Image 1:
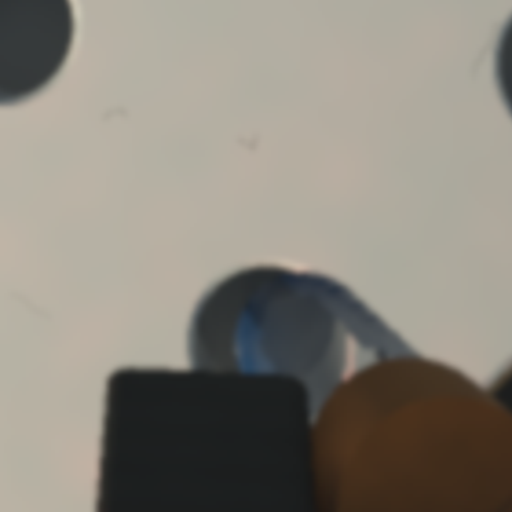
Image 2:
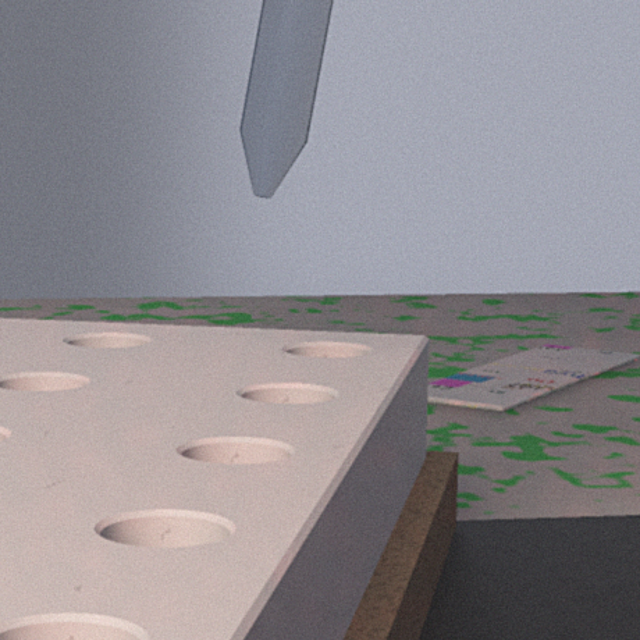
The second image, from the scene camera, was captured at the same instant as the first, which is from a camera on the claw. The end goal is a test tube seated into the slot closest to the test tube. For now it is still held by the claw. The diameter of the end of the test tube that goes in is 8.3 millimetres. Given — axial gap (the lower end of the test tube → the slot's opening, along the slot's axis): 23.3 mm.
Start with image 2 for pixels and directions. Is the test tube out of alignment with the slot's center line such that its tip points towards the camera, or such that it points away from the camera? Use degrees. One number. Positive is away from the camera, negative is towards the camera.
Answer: -2
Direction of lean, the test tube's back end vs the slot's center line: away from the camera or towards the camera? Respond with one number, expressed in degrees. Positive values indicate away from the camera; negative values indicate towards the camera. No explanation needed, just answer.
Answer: 2
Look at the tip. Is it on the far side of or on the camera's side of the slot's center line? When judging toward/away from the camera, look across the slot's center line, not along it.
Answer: far side
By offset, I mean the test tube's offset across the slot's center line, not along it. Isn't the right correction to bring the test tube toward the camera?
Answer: Yes
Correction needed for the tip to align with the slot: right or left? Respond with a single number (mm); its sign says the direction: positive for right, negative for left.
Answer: 3.4
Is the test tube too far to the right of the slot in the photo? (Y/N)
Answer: N
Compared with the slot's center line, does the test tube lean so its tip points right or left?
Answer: left
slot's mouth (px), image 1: [270, 346]
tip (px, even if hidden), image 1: [280, 314]
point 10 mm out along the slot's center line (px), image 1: [275, 369]
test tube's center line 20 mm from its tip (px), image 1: [354, 402]
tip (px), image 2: [262, 196]
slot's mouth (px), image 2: [287, 392]
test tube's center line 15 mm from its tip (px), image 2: [284, 73]
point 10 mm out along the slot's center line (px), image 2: [288, 311]
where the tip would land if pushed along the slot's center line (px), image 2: [260, 385]
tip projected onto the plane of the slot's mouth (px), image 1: [270, 269]
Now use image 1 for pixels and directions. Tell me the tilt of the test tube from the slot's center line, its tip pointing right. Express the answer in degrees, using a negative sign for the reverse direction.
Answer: -9
